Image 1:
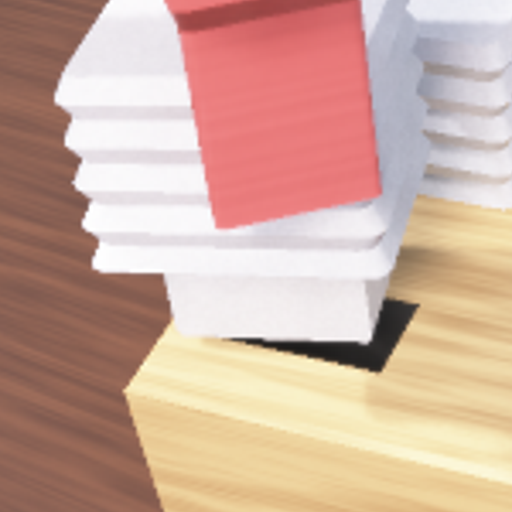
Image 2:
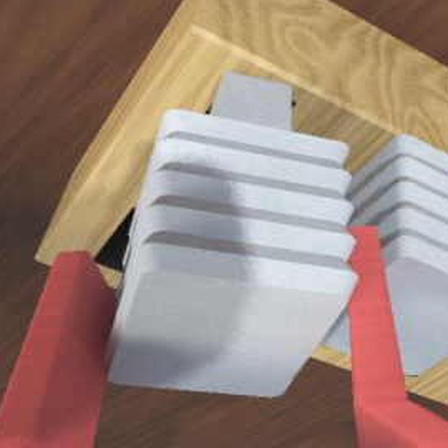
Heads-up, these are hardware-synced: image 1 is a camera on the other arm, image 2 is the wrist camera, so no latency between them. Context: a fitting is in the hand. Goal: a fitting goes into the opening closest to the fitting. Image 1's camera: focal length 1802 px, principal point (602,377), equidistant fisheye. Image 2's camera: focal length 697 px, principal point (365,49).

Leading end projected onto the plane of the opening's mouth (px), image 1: (286,314)
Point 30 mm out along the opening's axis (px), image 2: (204,250)
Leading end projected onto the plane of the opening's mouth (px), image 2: (240,118)
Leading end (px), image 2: (240,121)
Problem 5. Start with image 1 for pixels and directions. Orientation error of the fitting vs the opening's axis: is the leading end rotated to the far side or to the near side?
Near side
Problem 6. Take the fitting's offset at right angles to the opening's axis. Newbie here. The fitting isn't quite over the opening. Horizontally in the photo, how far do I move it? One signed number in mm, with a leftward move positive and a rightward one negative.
-2.8 mm
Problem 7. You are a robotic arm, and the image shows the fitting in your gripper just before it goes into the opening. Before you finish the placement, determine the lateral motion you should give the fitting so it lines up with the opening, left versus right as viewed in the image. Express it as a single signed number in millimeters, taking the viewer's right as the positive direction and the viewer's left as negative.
+2.8 mm
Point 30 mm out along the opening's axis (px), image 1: (272,150)
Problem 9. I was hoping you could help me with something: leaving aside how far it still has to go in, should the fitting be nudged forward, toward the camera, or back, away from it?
forward
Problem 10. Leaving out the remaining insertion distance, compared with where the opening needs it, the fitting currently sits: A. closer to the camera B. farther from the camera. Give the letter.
B
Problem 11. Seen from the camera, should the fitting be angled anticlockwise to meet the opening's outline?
No
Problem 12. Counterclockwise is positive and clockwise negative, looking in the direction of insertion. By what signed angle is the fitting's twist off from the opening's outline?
+13°
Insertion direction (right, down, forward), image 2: [0.03, -0.64, 0.77]
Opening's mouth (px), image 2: (234,127)
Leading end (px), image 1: (285,310)
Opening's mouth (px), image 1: (307,318)
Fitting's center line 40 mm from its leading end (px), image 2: (224,302)
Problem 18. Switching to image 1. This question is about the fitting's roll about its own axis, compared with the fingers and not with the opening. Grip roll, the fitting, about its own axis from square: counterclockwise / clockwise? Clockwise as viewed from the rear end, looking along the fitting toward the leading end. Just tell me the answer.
Clockwise
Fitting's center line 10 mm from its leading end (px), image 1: (275,252)
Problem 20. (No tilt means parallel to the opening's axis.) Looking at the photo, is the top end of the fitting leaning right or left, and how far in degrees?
Right, 2°
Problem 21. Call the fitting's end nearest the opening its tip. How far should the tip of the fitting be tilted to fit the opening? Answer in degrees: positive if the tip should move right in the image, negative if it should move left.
+2°
